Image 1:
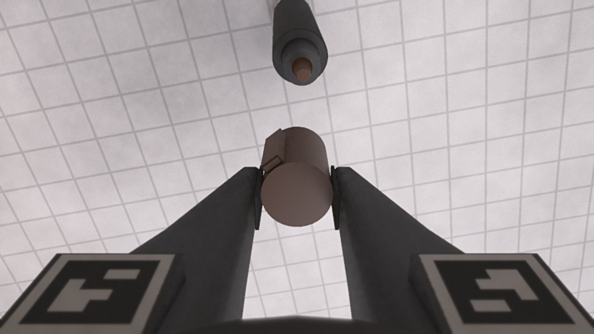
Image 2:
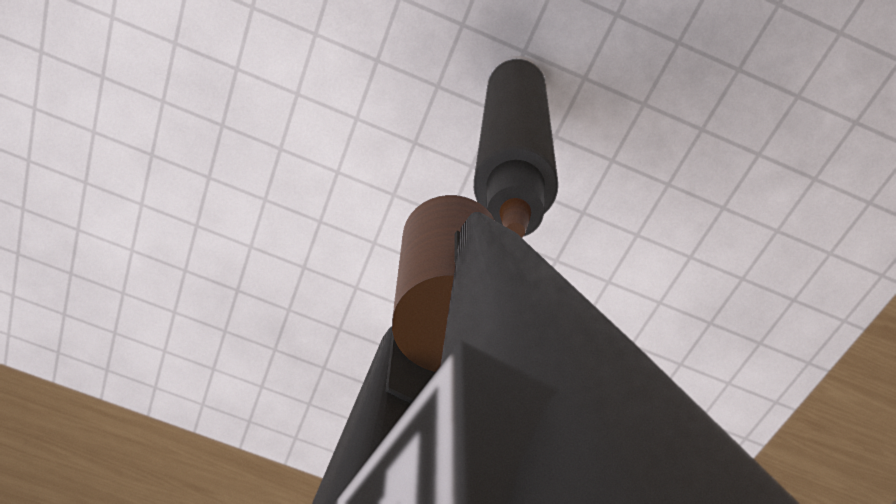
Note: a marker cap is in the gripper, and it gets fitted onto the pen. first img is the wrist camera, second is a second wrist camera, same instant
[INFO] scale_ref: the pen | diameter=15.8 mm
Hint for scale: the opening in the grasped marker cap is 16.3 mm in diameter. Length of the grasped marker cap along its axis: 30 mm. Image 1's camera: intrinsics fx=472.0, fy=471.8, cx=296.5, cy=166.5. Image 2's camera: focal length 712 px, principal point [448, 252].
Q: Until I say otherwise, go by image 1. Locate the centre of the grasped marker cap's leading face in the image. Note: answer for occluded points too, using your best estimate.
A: [296, 154]

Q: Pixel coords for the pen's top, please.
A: [303, 75]

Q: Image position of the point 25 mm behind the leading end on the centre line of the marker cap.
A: [296, 187]

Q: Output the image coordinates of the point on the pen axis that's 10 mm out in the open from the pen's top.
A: [305, 83]

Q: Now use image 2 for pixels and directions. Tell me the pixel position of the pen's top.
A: [515, 231]

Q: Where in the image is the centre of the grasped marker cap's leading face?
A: [450, 238]

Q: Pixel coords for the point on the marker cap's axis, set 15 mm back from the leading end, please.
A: [451, 278]

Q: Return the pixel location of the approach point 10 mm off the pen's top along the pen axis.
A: [515, 251]

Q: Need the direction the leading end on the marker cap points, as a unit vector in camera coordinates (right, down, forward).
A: [0.00, -0.48, 0.88]

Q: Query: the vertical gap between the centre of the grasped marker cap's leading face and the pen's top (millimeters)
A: 28 mm

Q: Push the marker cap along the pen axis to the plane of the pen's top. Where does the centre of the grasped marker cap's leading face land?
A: [461, 182]

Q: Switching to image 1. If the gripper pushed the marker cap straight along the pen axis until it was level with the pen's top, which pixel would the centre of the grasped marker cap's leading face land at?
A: [294, 121]

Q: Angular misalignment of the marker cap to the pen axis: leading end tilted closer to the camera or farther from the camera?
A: Farther

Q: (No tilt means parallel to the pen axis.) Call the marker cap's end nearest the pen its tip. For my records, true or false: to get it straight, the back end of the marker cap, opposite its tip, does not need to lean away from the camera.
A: False

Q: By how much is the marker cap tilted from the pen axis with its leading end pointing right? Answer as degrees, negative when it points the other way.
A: 1.6

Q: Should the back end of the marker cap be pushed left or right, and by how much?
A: Right, 1.6°

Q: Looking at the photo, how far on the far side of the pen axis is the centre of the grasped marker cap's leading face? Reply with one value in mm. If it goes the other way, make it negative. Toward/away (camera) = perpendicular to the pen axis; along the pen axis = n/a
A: 17

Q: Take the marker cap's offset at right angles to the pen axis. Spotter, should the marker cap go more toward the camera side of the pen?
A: Yes
